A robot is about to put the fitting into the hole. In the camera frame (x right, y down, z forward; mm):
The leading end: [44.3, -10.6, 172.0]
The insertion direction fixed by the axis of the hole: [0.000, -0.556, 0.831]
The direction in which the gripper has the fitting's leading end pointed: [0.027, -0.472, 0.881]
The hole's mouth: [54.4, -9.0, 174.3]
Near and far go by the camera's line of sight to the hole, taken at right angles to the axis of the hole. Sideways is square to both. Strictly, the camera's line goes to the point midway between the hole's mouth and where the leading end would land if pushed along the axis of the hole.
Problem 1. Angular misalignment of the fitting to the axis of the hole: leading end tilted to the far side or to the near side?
far side

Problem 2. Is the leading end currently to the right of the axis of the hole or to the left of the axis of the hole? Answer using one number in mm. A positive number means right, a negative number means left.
-7.5

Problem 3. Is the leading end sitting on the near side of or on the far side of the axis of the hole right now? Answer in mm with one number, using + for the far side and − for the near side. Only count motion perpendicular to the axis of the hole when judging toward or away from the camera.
-7.2
